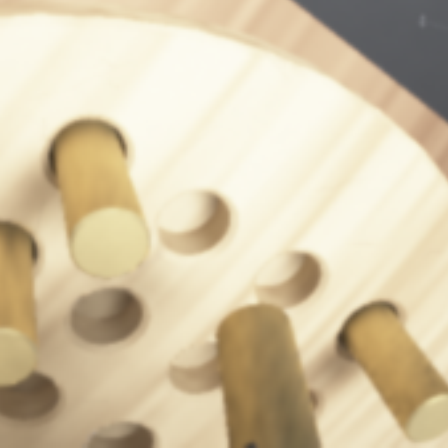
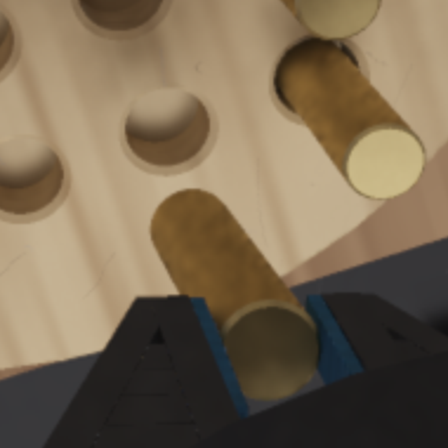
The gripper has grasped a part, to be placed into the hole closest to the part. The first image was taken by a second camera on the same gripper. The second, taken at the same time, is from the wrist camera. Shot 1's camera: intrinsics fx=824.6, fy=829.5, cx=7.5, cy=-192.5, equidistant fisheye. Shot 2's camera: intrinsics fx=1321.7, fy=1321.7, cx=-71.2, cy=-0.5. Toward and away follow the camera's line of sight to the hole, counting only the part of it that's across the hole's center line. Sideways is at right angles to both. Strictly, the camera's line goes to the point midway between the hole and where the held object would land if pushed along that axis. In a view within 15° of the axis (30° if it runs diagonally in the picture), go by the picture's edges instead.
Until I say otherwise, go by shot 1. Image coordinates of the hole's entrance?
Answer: (195, 227)

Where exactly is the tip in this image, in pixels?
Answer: (253, 329)

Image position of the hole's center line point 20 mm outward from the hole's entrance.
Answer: (233, 306)

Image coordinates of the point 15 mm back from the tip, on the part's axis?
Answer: (270, 424)

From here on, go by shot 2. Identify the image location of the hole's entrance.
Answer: (168, 130)

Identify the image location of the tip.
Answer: (190, 227)

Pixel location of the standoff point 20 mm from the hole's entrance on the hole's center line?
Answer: (203, 207)

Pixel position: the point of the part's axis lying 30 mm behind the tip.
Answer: (266, 346)

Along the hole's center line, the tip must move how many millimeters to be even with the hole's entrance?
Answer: 23 mm

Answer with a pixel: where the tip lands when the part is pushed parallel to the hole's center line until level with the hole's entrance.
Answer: (151, 136)

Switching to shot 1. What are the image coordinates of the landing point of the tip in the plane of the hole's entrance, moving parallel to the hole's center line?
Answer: (207, 234)

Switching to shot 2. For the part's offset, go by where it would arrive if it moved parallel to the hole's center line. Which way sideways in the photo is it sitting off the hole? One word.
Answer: left

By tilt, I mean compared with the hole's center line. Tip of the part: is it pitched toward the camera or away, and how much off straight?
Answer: Away, 9°

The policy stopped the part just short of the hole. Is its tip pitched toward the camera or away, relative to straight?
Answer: Its tip is pitched away from the camera.

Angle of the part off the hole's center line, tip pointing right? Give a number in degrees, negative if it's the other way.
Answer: -4

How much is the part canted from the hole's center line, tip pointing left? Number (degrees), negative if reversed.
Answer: +4
